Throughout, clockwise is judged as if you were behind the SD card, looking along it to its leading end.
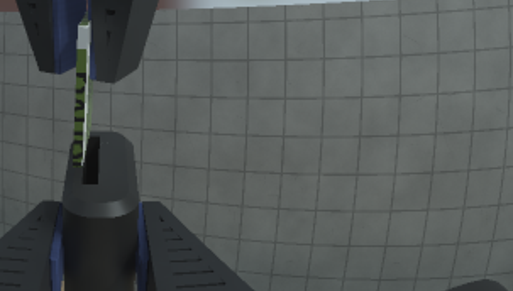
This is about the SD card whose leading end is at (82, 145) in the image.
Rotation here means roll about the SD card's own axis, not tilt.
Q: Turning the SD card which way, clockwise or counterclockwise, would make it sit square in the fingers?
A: clockwise
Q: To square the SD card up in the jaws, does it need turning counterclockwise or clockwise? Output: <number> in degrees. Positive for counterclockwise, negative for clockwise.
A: -26
